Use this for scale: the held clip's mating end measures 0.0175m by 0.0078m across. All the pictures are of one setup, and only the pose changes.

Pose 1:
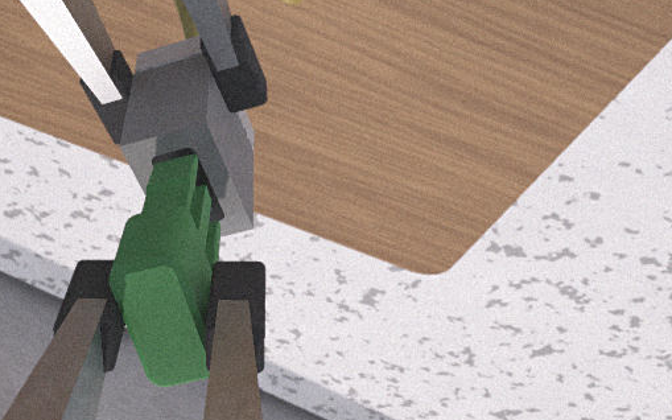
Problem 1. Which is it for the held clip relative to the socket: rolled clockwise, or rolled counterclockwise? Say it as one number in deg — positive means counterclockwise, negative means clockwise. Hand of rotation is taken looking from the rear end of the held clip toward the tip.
-2
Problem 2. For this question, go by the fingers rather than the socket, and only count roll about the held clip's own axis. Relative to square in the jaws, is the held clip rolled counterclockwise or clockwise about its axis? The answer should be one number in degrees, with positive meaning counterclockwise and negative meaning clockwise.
16
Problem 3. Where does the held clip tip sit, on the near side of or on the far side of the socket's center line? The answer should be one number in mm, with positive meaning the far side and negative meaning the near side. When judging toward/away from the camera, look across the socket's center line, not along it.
0
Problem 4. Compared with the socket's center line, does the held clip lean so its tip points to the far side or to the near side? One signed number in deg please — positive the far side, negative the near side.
12
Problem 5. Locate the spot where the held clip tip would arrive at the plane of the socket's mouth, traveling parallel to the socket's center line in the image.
[188, 189]

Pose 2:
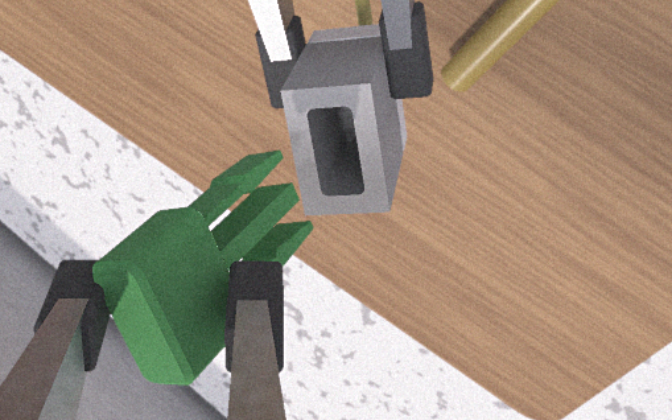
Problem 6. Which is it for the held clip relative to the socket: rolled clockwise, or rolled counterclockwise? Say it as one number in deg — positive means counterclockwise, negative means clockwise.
14
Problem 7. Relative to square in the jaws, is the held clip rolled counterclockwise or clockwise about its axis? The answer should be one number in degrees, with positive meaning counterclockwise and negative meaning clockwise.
27
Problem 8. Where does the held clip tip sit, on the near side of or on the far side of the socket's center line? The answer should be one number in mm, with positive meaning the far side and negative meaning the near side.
5
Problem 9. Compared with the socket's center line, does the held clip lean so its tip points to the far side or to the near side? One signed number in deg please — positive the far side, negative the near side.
-10
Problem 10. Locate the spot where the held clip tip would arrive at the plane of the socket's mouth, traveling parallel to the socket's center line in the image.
[293, 162]

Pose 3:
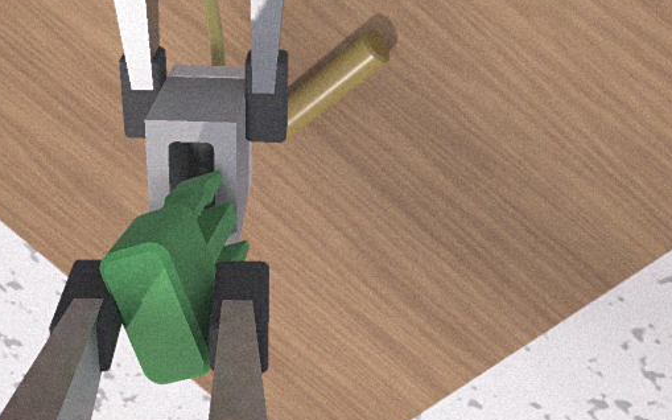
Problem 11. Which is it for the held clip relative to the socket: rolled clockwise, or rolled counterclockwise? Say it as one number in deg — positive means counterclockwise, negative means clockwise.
21
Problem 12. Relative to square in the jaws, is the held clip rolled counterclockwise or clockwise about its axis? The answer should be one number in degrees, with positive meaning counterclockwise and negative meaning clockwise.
21
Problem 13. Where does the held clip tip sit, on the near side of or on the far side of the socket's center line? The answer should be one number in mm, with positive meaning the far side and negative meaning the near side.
3
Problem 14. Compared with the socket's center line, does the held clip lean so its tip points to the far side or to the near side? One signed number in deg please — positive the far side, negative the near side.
4
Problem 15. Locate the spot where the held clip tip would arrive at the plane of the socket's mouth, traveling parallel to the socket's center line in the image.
[216, 210]

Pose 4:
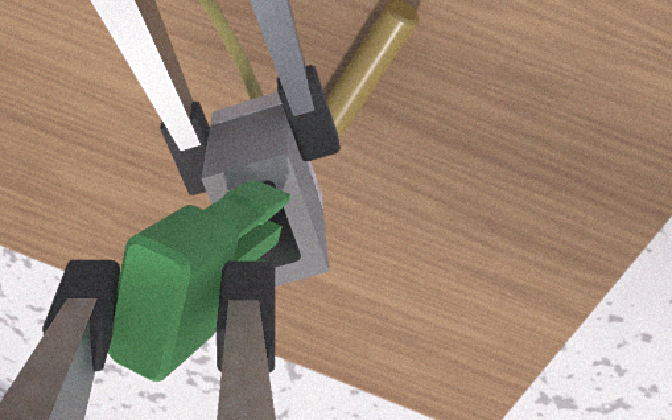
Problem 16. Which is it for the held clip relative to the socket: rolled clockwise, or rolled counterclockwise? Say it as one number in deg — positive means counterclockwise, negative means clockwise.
-31
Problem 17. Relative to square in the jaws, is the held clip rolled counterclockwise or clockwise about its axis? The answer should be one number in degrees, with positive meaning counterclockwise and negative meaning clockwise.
-14
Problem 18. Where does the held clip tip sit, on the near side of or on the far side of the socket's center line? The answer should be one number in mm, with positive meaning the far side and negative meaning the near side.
-2
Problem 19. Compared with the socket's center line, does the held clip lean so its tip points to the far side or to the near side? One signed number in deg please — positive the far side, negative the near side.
9
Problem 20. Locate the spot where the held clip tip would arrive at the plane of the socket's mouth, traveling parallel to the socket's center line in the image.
[261, 214]

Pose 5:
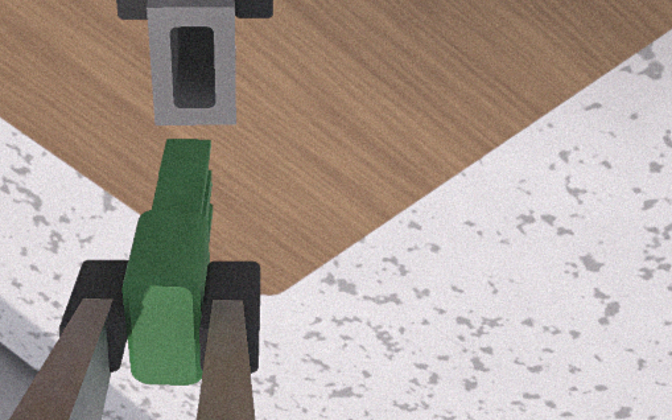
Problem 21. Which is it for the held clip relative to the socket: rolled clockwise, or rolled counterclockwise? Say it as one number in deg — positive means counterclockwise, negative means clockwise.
0
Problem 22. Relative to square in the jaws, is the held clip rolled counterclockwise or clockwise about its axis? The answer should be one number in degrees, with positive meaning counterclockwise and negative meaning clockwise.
0
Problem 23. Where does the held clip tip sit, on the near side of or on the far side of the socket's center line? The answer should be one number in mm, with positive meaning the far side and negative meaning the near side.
9
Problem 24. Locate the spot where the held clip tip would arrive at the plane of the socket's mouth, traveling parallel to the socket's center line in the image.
[194, 110]

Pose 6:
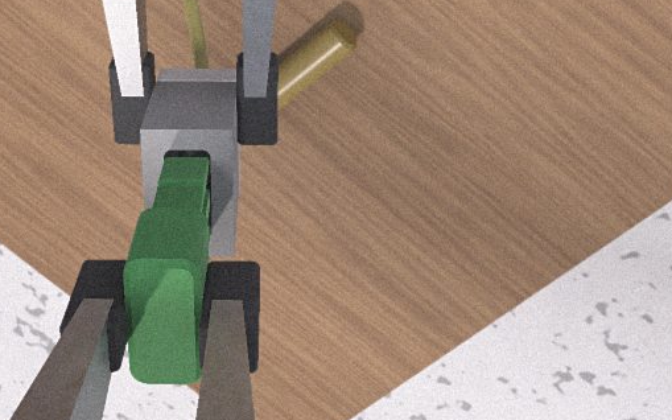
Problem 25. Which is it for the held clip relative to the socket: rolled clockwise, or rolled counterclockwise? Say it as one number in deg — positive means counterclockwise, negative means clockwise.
0
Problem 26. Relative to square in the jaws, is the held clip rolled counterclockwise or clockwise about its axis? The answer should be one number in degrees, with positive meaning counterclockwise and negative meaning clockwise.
0
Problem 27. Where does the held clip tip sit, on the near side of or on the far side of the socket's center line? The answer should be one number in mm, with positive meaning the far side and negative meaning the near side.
0
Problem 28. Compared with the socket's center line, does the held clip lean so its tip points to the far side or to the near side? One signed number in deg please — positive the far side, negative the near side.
0
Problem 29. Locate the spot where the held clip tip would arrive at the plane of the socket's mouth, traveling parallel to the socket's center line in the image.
[188, 195]

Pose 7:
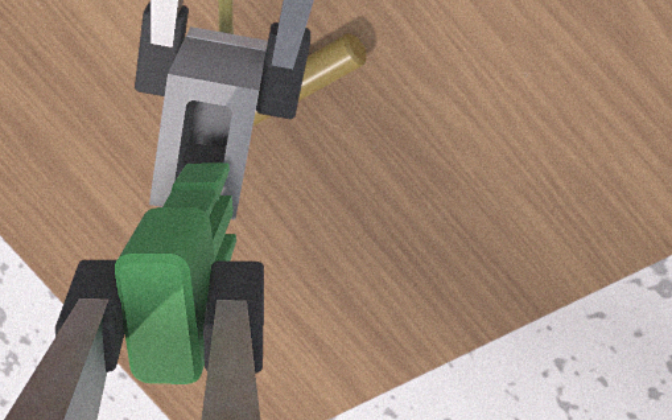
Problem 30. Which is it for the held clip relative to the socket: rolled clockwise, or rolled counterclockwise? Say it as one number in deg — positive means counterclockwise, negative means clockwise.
15
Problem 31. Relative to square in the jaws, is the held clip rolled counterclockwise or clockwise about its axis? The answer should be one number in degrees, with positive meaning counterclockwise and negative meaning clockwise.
5
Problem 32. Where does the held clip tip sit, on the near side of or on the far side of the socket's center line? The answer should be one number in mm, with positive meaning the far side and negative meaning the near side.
9
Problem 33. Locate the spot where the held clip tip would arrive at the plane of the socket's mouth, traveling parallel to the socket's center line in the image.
[213, 195]

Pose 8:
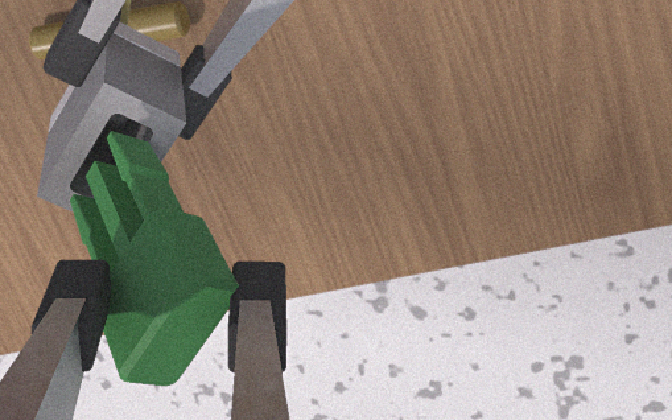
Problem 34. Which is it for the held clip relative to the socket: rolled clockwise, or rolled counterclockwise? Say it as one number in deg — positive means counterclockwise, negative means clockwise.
0
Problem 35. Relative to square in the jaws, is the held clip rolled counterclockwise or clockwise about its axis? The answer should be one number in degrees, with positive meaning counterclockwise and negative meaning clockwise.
-34
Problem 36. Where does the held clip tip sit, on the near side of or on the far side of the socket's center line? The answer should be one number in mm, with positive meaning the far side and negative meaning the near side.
0
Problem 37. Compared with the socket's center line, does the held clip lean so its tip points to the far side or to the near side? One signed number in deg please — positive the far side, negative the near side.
-7
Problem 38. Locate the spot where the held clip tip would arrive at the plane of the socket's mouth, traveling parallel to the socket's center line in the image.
[109, 160]
